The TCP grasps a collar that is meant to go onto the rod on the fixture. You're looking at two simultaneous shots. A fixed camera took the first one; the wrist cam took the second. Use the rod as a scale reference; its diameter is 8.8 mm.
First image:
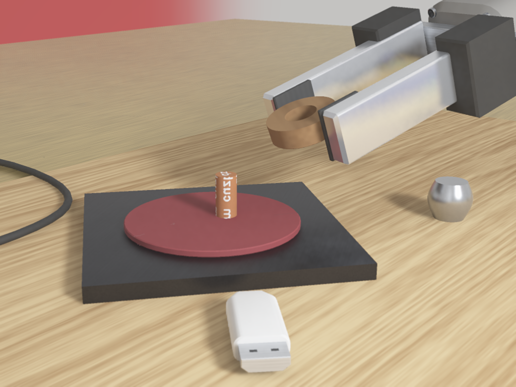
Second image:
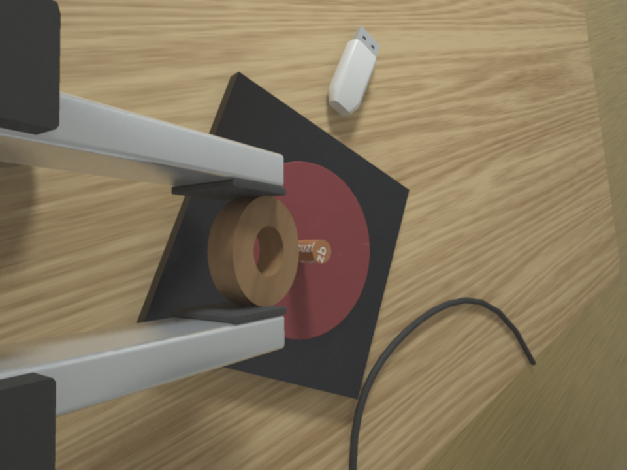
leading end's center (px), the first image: (306, 131)
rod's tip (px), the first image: (226, 174)
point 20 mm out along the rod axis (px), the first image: (225, 126)
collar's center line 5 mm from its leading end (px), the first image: (303, 121)
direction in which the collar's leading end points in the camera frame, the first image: [0.30, 0.83, 0.46]
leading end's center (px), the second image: (244, 250)
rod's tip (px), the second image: (322, 251)
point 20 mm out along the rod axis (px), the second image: (359, 251)
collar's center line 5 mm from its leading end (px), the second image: (258, 251)
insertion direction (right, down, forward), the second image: [-0.62, 0.03, 0.79]
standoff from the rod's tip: 13.5 mm
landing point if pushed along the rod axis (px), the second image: (223, 250)
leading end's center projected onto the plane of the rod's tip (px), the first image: (305, 161)
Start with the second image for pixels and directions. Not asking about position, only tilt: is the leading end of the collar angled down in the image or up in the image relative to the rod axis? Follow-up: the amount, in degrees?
0.3° up
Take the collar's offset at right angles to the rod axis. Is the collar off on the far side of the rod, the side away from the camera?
No
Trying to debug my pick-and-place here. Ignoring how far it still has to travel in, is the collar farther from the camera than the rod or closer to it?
Closer
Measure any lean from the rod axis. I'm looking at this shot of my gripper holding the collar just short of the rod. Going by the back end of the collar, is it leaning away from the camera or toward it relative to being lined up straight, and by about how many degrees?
Away from the camera, 21.2°
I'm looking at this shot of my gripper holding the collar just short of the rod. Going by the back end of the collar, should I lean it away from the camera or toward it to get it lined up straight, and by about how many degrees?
Toward the camera, 21.2°
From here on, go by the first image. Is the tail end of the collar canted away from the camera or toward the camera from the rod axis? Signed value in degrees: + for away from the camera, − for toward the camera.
-11.7
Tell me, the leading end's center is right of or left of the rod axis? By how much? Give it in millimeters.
33.7 mm right
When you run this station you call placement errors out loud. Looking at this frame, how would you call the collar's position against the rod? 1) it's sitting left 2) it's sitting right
2
